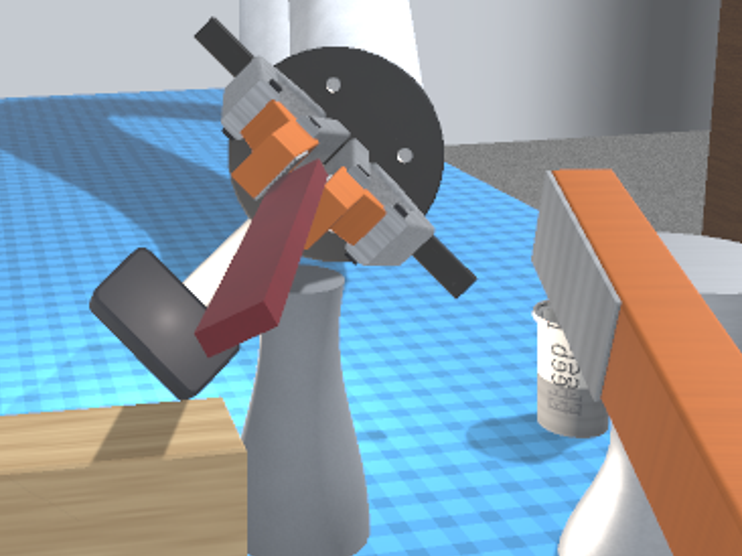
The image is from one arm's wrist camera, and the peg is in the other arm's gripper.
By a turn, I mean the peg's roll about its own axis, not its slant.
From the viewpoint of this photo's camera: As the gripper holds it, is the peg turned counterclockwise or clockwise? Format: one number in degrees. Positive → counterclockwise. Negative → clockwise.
-18
